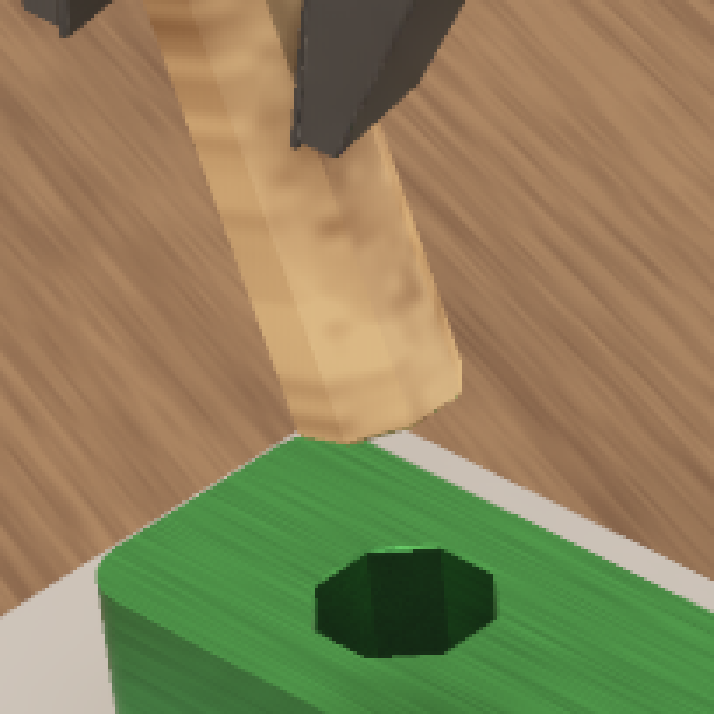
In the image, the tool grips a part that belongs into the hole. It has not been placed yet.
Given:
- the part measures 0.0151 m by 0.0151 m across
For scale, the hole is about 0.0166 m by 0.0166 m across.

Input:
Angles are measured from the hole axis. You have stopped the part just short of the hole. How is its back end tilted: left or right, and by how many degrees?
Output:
Left, 12.5°

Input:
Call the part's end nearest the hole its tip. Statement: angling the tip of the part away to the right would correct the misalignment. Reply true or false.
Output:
false

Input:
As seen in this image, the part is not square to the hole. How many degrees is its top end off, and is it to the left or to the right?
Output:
12.5 degrees, to the left

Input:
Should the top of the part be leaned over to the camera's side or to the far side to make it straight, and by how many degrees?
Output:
To the camera's side, 11.2 degrees.

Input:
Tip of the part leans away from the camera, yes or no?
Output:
No

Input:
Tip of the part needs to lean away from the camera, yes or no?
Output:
Yes
